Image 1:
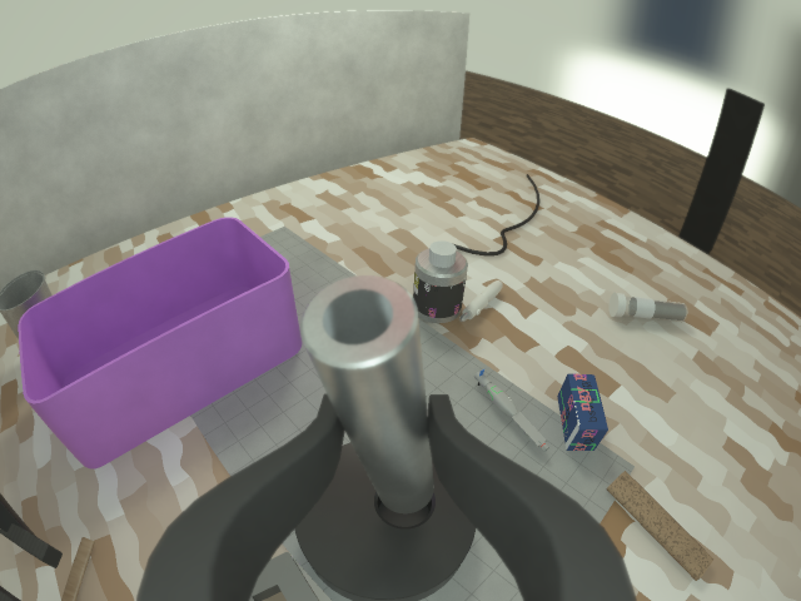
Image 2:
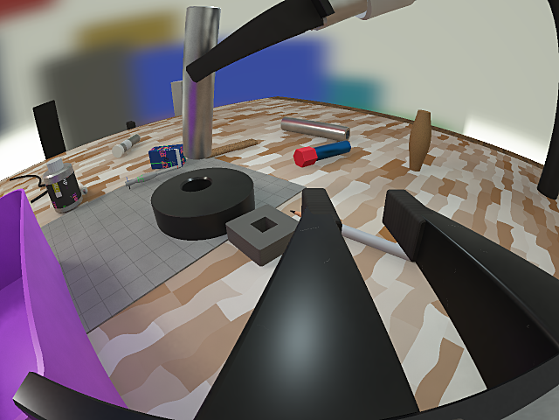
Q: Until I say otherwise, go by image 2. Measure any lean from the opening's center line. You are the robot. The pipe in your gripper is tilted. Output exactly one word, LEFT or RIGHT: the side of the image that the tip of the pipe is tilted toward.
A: LEFT
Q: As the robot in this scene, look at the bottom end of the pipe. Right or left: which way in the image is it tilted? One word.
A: left
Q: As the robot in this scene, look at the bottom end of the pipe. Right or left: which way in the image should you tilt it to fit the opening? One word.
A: right
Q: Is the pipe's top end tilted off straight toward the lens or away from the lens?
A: Toward the lens, 9 degrees.
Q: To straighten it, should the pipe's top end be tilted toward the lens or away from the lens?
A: Away from the lens, 9 degrees.
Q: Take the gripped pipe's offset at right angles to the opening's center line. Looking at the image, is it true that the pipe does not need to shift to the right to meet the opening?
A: Yes
